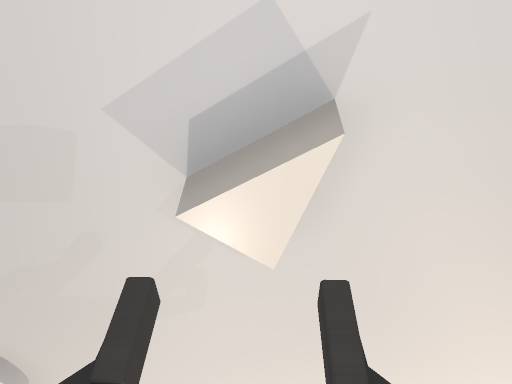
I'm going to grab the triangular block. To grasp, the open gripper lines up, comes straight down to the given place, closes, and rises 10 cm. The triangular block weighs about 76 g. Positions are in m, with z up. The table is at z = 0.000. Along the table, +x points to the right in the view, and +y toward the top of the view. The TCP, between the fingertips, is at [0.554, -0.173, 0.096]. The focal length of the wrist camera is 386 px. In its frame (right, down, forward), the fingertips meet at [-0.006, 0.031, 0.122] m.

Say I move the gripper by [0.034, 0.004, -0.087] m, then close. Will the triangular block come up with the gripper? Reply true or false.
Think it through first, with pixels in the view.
Open fingertips: [268, 139] and [374, 140]
Their height above the table: 0.009 m
Way in: a finger hits the triangular block at [264, 178].
Answer: false
